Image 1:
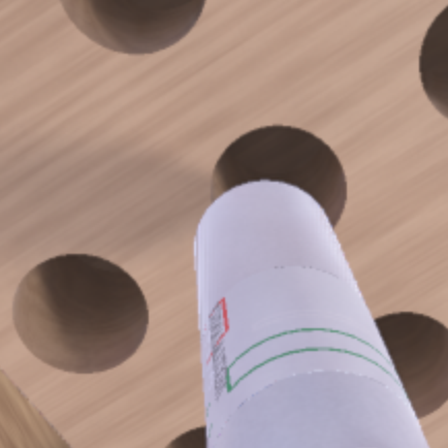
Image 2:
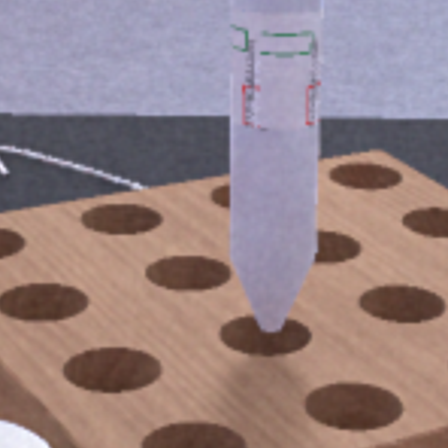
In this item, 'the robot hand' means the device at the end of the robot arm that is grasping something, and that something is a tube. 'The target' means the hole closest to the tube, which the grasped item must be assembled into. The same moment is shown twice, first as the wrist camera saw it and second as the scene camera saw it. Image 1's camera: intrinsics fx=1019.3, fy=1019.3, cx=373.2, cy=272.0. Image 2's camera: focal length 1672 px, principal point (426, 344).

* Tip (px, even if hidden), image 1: (254, 207)
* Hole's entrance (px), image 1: (279, 191)
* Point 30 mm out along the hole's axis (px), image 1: (283, 244)
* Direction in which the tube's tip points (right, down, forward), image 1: [-0.19, -0.37, 0.91]
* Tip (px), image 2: (270, 327)
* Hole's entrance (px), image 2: (265, 334)
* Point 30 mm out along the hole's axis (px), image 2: (268, 242)
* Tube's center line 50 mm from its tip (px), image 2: (274, 164)
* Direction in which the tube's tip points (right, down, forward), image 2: [-0.05, 0.93, 0.37]
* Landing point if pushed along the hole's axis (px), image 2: (270, 342)
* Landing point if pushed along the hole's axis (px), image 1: (254, 200)
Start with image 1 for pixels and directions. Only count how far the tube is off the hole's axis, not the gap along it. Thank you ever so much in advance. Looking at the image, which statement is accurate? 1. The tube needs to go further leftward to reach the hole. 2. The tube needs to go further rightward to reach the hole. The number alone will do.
2
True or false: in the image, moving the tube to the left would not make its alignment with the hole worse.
False
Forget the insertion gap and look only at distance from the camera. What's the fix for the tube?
Move it toward the camera.
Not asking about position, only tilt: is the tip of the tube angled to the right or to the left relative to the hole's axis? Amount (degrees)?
Left, 4°
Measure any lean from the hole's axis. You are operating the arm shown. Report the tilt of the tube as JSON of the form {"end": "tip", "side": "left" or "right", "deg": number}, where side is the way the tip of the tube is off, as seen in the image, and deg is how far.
{"end": "tip", "side": "left", "deg": 4}
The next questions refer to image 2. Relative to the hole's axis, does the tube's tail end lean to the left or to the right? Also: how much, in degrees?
Left, 1°
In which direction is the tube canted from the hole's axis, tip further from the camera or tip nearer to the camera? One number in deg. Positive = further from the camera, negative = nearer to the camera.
-4
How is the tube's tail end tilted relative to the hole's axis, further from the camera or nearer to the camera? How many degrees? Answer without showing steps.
Further, 4°
